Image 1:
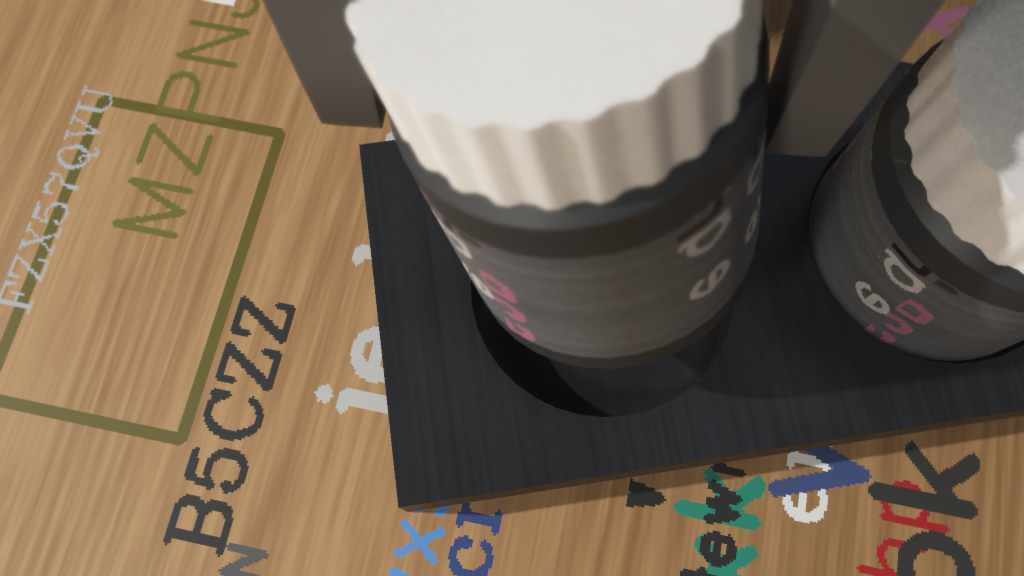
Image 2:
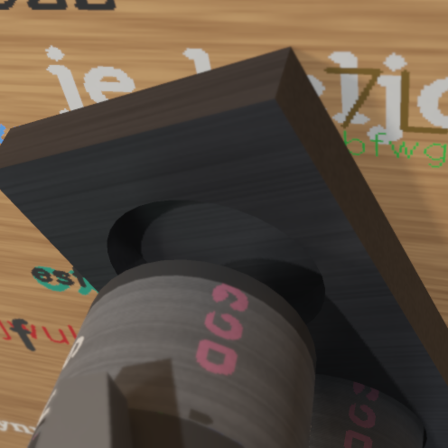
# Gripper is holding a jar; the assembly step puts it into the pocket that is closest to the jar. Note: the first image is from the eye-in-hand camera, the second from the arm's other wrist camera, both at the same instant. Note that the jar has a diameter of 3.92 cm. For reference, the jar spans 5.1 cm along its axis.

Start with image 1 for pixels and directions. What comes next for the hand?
Swing the jar's rear end 15° right and 5° to the near side, pivoting on its leading end. Move the jar 1.6 mm to the near side. Then push it straight in.
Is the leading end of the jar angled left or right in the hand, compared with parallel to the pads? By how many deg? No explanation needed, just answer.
13° right
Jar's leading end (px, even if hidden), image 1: [611, 243]
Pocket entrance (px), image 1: [602, 285]
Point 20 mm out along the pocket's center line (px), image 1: [616, 239]
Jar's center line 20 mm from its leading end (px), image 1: [592, 161]
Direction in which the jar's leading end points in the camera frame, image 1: [0.22, 0.44, 0.87]
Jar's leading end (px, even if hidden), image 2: [200, 342]
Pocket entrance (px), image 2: [212, 275]
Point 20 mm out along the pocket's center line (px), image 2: [182, 371]
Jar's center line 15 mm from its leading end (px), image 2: [182, 411]
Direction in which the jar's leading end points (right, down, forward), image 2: [0.21, -0.55, 0.81]
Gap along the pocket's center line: 14.3 mm
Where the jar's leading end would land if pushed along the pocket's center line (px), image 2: [221, 275]
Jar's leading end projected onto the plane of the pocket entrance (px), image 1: [602, 275]
